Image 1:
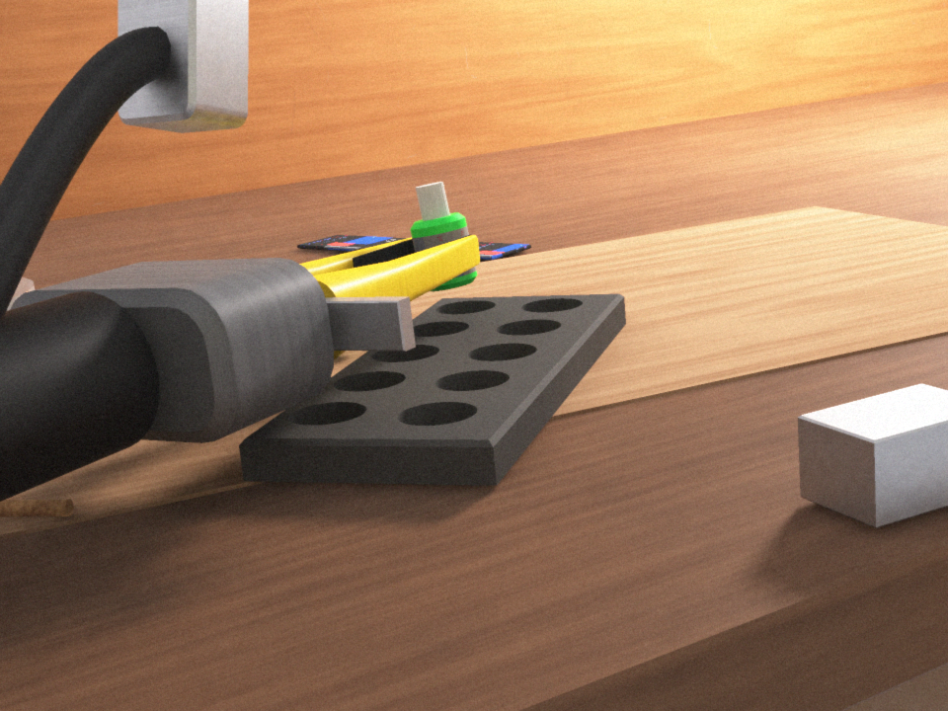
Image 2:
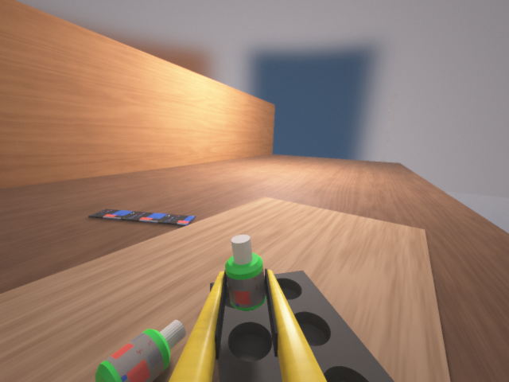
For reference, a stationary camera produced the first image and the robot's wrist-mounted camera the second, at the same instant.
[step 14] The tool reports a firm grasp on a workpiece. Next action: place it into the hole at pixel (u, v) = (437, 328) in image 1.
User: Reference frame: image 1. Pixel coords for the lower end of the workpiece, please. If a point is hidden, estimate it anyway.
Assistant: (451, 286)
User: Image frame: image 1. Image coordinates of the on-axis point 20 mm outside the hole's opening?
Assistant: (432, 273)
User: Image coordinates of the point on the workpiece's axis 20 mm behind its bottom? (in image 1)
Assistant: (439, 231)
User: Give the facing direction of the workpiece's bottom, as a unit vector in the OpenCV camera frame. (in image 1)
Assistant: [0.21, 0.96, 0.17]
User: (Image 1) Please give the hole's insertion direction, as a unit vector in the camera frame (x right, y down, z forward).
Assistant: [0.09, 0.97, 0.24]
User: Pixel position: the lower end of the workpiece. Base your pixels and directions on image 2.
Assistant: (248, 300)
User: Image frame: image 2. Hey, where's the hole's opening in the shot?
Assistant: (250, 339)
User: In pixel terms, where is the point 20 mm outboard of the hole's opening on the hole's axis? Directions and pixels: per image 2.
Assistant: (251, 306)
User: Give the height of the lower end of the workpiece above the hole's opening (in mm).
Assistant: 12.5
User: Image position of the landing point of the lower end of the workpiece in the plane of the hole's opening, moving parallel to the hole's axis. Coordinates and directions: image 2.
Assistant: (248, 318)
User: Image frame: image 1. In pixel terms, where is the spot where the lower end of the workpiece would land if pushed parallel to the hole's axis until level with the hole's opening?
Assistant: (454, 319)
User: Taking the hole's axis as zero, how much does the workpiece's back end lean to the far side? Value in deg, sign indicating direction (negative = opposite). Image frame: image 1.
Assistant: 4
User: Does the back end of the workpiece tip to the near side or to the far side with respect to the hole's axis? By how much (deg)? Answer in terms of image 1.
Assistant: 4° to the far side
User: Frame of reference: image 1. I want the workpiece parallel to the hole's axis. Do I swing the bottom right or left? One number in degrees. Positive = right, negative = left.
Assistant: -7
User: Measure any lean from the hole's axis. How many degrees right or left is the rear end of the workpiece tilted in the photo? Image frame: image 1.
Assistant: 7° left.
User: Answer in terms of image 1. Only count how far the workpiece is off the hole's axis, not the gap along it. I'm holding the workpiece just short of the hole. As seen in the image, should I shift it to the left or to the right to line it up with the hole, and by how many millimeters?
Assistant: To the left, 6.4 mm
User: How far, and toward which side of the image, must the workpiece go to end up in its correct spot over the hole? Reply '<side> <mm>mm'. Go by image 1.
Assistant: left 6.4mm
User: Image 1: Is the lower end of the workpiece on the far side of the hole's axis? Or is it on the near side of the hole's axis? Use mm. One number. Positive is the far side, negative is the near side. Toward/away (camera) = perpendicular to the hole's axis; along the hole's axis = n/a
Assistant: 11.9
